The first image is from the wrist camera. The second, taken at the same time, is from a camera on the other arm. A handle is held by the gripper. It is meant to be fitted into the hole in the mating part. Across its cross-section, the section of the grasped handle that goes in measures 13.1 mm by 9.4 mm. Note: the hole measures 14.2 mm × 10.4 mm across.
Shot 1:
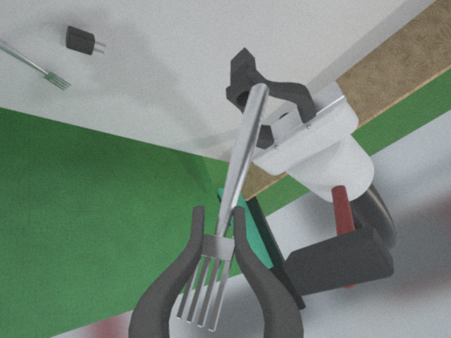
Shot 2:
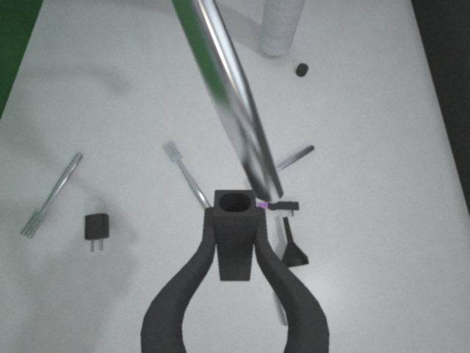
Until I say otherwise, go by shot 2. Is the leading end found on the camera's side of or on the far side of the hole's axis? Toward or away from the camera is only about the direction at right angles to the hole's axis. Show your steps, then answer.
Shot 2: leading end at (271, 197), hole at (235, 202)
Shot 1: leading end at (261, 86), hole at (244, 98)
Let g be the gap along the axis, d the offset away from shot 2's camera, and s the offset to the right in shot 2
s ≈ 15.4 mm
In shot 2 it looks 2.0 mm out along the axis: 0.62 g + 0.78 d - 0.09 s = 2.0
In shot 1 it looks -7.3 mm out along the axis: 0.52 g - 0.71 d - 0.47 s = -7.3
Solving: g = 2.8 mm, d = 2.1 mm
Final answer: Far side
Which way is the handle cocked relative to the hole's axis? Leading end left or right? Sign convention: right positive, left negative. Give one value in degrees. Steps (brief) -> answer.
Leading end at (271, 197)
50 mm back along its center line: (230, 95)
If it were straight, that would be at (289, 86)
The difference has a component of 57.4 px left
At about 3.43 px/mm, that's 57.4 / 3.43 = 16.7 mm
Its rear end leans asin(16.7 / 50) = 20° that way, so its leading end points right
Final answer: 20
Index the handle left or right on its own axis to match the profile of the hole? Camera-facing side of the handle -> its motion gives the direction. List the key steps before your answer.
Across its leading end, its midline runs from (263, 196) to (279, 198)
Matched to the hole, that would run from (262, 199) to (280, 195)
So it's rolled about 27° left
Final answer: Right
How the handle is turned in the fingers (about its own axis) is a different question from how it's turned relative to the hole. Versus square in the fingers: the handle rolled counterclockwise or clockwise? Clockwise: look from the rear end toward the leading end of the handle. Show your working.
Across its leading end, its midline runs from (263, 196) to (279, 198)
Square in the fingers, that would run from (264, 193) to (277, 201)
So it's rolled about 22° counterclockwise
Final answer: Counterclockwise
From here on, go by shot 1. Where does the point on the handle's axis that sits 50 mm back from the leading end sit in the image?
(244, 144)
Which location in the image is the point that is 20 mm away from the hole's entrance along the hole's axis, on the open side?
(245, 114)
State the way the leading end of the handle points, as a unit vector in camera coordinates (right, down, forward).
[0.26, -0.85, 0.46]
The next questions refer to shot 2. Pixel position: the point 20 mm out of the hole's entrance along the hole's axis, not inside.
(235, 169)
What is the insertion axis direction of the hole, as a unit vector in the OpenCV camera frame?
[0.00, 0.70, 0.72]
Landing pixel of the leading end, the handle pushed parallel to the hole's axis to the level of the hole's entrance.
(270, 201)
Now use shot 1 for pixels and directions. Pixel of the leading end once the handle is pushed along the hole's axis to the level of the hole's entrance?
(260, 84)
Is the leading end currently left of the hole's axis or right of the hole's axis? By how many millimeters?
Right, 12.3 mm
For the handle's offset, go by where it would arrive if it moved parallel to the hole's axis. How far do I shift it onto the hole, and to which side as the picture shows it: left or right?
12.3 mm to the left
